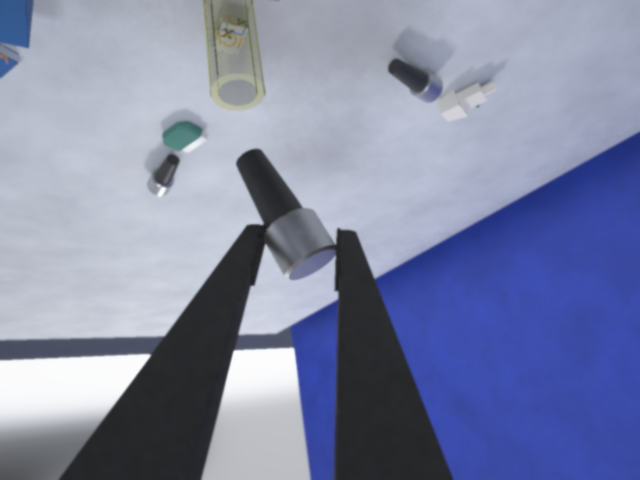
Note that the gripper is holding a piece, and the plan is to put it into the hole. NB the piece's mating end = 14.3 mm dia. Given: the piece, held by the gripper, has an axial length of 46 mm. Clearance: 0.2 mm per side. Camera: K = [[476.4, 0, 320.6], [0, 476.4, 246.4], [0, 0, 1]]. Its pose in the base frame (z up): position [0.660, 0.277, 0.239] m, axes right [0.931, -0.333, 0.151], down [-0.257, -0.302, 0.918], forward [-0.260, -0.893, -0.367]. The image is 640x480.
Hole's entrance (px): (238, 93)
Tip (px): (249, 159)
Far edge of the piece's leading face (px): (250, 167)
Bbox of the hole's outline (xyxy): [218, 79, 257, 105]
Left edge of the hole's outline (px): (218, 94)
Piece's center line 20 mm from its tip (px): (275, 202)
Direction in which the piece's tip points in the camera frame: [-0.49, -0.81, 0.31]
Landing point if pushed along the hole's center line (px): (242, 92)
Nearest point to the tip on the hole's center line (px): (245, 159)
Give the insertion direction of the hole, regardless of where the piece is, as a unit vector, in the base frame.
[0.00, 0.00, -1.00]
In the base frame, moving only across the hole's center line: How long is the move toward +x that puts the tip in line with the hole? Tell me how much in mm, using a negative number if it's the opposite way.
-1.5
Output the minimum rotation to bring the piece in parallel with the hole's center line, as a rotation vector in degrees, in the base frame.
[-8, -19, 0]
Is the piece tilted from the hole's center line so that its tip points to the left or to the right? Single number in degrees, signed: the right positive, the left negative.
-21
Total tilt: 21 degrees
